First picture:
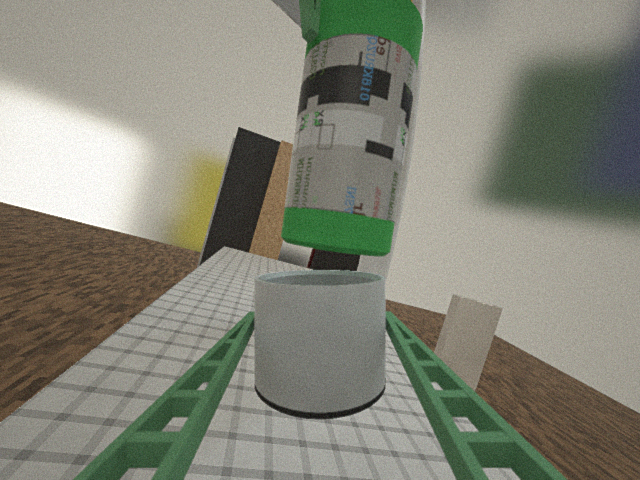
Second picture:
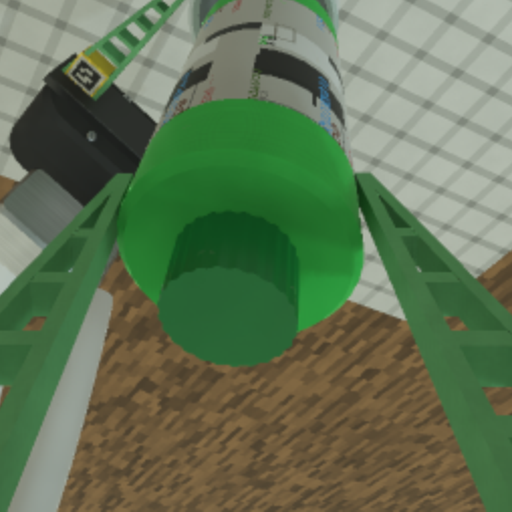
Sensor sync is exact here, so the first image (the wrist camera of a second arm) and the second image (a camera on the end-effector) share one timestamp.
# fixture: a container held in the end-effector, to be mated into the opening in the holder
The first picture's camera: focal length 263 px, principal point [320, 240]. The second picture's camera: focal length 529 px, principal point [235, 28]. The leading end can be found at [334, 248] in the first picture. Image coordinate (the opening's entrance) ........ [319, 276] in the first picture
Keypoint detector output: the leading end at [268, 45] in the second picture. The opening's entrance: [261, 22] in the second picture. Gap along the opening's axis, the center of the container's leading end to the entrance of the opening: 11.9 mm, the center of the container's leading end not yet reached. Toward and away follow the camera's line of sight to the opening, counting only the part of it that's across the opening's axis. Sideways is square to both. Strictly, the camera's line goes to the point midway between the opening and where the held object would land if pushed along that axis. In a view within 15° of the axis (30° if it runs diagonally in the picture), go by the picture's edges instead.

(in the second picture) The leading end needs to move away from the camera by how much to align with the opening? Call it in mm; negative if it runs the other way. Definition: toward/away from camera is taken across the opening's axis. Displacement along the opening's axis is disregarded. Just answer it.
-2.4

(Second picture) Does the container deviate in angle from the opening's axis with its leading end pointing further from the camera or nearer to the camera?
Nearer

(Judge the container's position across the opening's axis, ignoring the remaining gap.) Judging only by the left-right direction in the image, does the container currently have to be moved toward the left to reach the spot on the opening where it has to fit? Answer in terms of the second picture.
Yes

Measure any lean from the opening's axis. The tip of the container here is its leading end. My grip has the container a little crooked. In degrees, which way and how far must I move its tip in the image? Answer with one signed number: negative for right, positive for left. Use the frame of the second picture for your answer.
-7°

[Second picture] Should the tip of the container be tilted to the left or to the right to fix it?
The tip should be tilted to the right.
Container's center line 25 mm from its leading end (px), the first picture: [342, 189]
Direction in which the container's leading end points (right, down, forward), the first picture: [-0.14, 0.99, 0.03]
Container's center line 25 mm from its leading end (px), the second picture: [262, 81]
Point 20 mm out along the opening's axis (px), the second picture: [252, 38]
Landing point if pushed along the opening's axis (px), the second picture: [272, 34]
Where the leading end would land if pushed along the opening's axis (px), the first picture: [334, 276]
